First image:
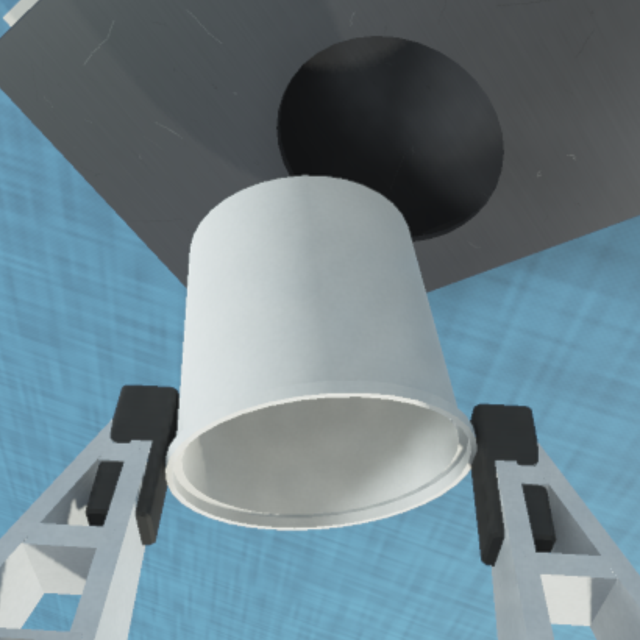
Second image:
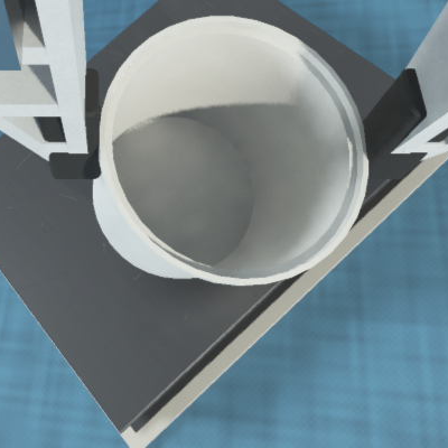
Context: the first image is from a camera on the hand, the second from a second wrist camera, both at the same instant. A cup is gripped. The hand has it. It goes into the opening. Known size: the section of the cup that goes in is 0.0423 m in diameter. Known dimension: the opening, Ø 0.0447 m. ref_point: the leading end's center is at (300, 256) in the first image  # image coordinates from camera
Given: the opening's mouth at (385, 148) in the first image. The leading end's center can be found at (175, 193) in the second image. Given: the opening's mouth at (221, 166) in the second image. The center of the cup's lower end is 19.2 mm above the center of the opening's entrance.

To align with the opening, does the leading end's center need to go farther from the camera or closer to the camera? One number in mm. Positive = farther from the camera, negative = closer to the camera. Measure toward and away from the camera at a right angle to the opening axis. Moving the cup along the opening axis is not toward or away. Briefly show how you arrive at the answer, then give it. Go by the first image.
The first image: leading end at (300, 256), opening at (385, 148)
The second image: leading end at (175, 193), opening at (221, 166)
Let g be the gap along the axis, d the offset away from the first image's camera, and s the offset to the right in the first image
s ≈ -5.8 mm
In the first image it looks 24.9 mm out along the axis: 0.55 g + 0.83 d + 0.03 s = 24.9
In the second image it looks -4.5 mm out along the axis: 0.41 g - 0.83 d - 0.37 s = -4.5
Solving: g = 19.2 mm, d = 17.5 mm
Final answer: -17.5
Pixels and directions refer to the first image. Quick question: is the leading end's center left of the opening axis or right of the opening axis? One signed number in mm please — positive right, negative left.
-5.8
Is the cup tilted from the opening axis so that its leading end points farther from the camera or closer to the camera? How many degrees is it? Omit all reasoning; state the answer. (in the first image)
3° closer
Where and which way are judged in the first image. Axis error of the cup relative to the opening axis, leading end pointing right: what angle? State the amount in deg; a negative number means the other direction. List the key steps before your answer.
Leading end at (300, 256)
30 mm back along its center line: (314, 389)
If it were straight, that would be at (245, 365)
The difference has a component of 72.7 px right
At about 5.9 px/mm, that's 72.7 / 5.9 = 12.3 mm
Its rear end leans asin(12.3 / 30) = 24° that way, so its leading end points left
Final answer: -24
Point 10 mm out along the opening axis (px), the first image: (373, 176)
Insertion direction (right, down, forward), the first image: [0.30, -0.67, 0.68]
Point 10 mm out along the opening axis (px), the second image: (218, 151)
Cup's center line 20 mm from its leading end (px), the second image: (197, 175)
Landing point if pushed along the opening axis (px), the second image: (186, 217)
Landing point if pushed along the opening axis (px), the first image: (329, 200)
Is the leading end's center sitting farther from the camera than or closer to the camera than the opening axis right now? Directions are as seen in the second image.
Closer
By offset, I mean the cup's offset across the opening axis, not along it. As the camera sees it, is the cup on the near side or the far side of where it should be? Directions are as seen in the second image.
the near side
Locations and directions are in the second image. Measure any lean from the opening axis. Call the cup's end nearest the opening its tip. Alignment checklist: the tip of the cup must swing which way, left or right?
right
